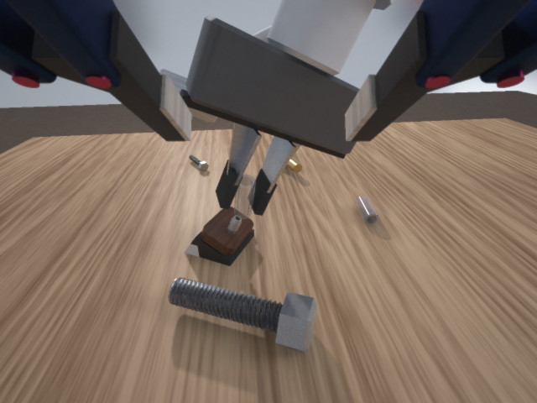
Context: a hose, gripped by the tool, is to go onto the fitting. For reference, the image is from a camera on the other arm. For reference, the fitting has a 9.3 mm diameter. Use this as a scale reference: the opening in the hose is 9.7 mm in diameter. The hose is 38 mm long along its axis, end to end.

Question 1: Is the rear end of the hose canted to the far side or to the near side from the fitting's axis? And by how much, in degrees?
12° to the near side

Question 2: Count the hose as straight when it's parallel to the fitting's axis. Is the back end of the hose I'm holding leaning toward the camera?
Yes.

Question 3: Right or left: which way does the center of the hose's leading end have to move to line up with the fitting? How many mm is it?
1.7 mm left

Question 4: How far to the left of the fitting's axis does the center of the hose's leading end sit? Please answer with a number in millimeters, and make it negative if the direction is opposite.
-1.7

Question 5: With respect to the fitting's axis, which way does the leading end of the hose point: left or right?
right

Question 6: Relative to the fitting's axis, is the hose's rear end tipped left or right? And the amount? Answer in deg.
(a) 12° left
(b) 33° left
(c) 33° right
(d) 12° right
a
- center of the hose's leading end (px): (242, 212)
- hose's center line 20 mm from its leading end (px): (244, 197)
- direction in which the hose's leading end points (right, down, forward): [-0.13, 0.65, 0.75]
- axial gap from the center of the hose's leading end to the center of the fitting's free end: 8.3 mm
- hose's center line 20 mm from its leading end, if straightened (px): (250, 195)
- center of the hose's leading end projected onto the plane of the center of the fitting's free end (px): (239, 219)
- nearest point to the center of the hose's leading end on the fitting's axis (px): (240, 211)
